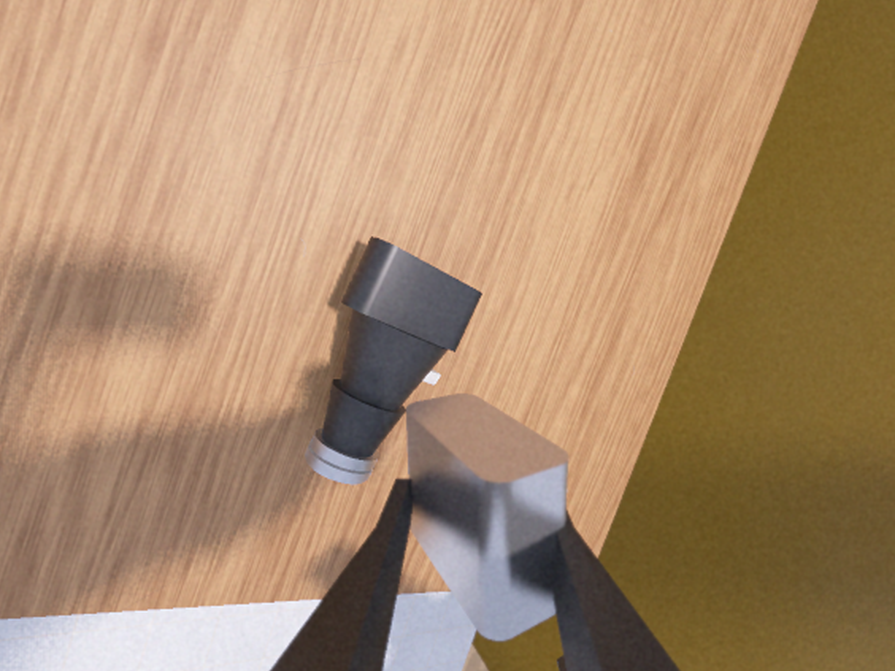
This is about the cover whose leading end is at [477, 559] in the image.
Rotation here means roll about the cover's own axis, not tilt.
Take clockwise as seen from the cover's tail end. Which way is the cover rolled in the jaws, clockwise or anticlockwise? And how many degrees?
Anticlockwise, 30°
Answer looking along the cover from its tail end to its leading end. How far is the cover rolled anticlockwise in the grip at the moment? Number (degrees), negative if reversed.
30
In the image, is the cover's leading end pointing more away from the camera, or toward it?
Away
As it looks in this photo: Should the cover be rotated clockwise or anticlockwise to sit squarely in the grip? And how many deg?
Clockwise, 30°
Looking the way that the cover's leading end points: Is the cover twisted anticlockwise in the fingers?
Yes
